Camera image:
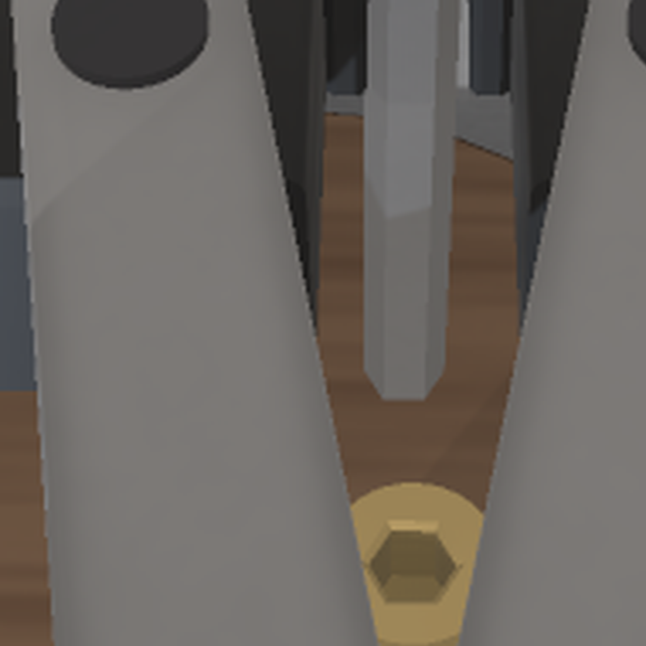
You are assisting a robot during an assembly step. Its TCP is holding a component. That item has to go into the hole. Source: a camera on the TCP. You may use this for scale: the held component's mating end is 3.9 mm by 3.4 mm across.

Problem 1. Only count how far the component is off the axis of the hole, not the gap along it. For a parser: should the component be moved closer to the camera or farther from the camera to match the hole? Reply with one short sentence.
It should be moved closer to the camera.

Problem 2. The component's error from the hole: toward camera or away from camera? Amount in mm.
Away from camera, 5.7 mm.

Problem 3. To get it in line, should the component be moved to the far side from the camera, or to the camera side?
To the camera side, 5.7 mm.
